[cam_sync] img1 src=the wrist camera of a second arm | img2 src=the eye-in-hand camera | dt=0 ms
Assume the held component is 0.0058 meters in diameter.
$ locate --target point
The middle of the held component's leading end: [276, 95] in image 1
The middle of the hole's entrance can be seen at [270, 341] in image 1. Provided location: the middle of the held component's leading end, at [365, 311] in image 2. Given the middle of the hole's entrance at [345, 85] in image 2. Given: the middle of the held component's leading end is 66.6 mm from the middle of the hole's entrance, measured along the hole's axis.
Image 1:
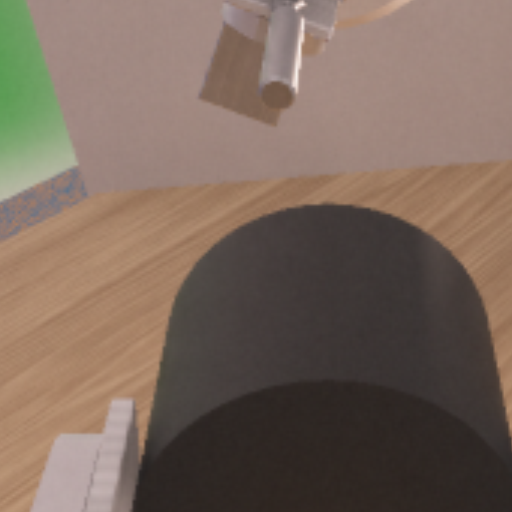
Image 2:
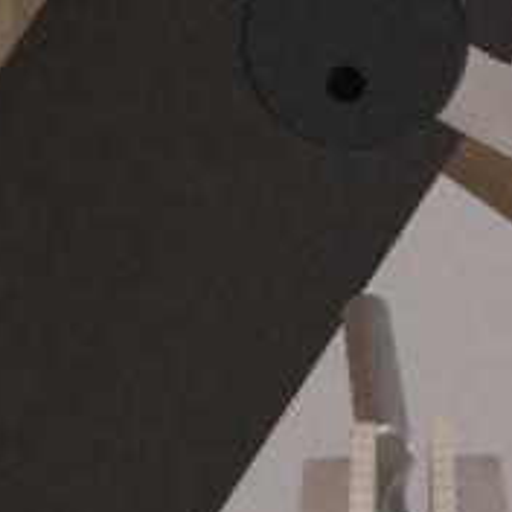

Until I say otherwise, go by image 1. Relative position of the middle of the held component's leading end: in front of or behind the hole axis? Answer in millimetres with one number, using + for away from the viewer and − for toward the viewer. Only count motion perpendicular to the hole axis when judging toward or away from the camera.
-4.5
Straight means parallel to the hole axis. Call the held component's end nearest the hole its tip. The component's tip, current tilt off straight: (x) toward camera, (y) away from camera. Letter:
y
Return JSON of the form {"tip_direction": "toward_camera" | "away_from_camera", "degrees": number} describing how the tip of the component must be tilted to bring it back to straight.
{"tip_direction": "toward_camera", "degrees": 4.8}
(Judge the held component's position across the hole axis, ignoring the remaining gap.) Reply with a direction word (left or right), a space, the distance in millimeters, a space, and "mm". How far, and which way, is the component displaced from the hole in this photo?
left 1.7 mm
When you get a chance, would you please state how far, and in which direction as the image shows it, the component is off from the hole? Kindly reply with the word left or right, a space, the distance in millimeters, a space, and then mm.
left 1.7 mm
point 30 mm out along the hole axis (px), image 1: [278, 227]
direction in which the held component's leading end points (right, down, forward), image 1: [-0.03, 0.60, -0.80]
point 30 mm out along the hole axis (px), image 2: [340, 164]
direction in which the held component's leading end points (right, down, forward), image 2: [-0.08, -0.57, 0.82]
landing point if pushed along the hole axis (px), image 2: [370, 101]
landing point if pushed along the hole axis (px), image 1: [258, 304]
